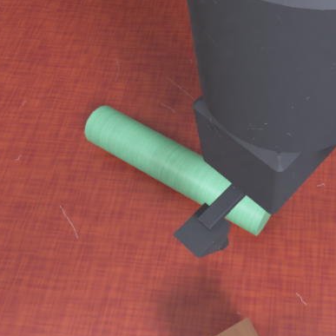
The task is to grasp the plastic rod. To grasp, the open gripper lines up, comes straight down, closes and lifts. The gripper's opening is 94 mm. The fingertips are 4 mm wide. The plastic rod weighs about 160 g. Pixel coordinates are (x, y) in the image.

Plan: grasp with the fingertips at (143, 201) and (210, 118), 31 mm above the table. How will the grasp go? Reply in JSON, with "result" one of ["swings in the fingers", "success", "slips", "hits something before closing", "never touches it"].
{"result": "slips"}
